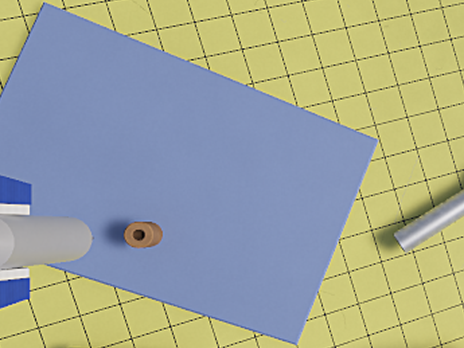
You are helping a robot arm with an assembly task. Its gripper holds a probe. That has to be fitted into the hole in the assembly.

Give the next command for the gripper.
It's lined up and straight, so push it straight in.
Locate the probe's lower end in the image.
[93, 237]
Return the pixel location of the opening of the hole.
[138, 234]
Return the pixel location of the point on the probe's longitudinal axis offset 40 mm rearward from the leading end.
[9, 241]
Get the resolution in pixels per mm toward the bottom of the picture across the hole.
3.2
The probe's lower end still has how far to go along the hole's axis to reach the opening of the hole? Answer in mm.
33.7 mm
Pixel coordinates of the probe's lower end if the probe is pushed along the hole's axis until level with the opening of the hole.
[136, 235]
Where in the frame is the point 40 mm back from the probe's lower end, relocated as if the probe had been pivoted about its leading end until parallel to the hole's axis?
[10, 241]
